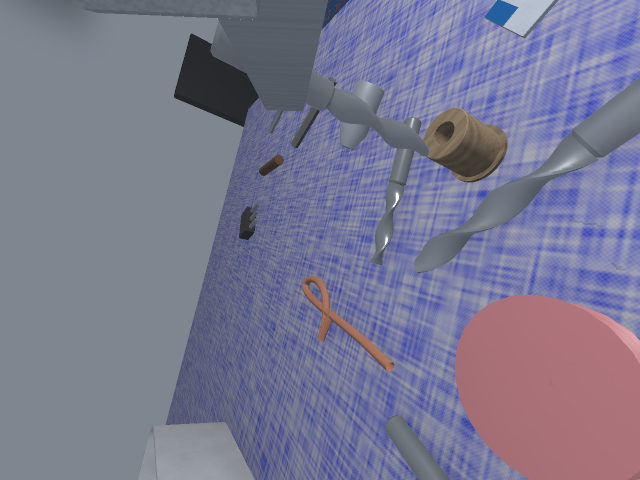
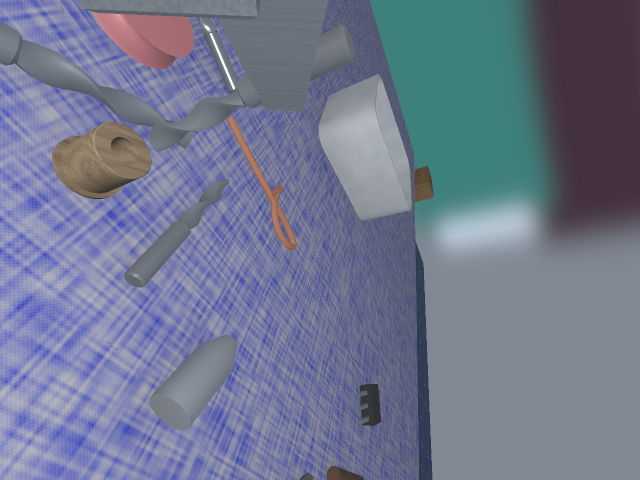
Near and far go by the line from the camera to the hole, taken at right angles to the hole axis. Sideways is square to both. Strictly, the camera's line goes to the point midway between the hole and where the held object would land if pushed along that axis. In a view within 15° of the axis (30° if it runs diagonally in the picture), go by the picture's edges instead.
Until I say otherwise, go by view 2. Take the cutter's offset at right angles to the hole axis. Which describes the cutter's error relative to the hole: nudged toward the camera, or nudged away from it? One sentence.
It's nudged away from the camera.
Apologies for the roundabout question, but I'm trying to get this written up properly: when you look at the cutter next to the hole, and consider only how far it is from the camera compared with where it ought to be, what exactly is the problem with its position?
It's too far from the camera
